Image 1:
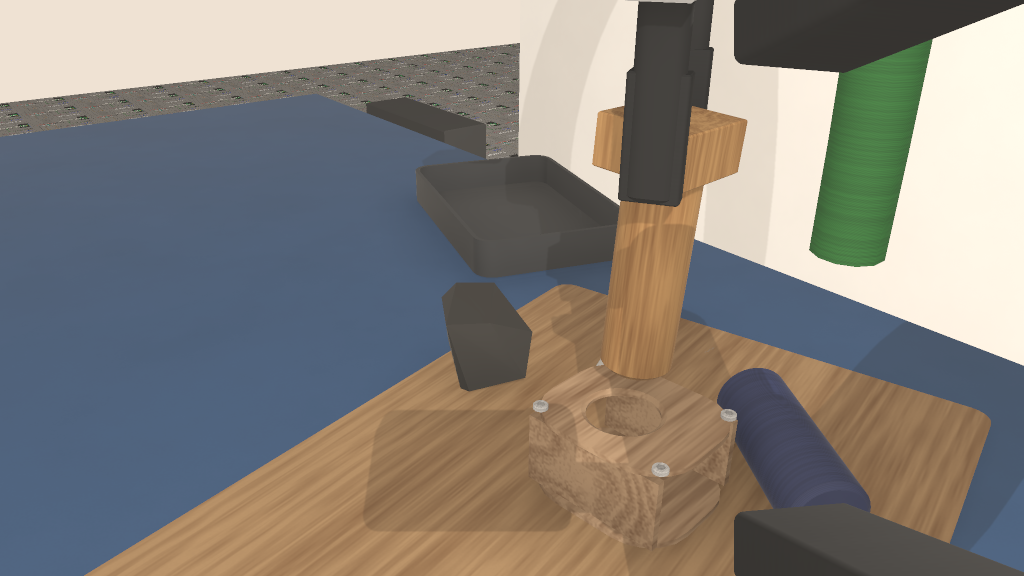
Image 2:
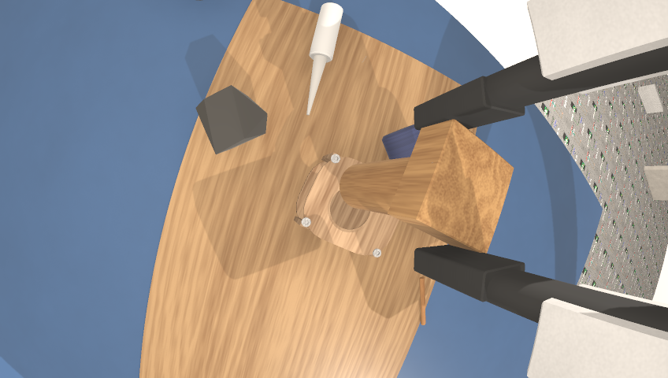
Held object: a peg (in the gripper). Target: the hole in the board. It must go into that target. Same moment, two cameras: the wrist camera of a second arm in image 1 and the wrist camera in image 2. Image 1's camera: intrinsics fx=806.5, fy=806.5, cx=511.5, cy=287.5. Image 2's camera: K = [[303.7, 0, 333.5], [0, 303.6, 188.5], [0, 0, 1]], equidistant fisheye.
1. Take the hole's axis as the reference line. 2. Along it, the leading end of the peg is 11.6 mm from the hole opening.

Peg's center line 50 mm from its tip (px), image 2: [406, 187]

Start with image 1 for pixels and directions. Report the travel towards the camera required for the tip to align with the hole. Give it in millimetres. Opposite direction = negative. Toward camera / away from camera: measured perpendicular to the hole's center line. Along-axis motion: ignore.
13
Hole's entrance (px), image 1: [623, 411]
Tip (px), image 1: [635, 364]
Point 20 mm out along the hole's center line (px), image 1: [627, 361]
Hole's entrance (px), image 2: [351, 208]

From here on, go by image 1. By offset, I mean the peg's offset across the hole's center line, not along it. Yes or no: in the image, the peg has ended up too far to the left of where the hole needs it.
No
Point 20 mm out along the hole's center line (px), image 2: [363, 211]
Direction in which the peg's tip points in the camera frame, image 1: [-0.06, 0.89, 0.45]
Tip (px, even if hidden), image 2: [359, 186]

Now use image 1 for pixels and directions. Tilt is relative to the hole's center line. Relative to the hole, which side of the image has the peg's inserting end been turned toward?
Left

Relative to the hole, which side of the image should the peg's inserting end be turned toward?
Right
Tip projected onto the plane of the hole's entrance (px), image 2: [352, 185]
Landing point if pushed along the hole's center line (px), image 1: [632, 391]
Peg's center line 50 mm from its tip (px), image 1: [654, 235]

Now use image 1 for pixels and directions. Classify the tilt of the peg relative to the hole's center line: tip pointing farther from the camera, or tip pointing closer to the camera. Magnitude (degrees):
0°

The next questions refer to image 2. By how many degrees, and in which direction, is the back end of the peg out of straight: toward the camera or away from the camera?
3°, away from the camera

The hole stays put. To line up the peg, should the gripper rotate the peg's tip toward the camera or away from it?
Rotate the tip 3° away from the camera.

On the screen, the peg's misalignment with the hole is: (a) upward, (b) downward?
(a) upward
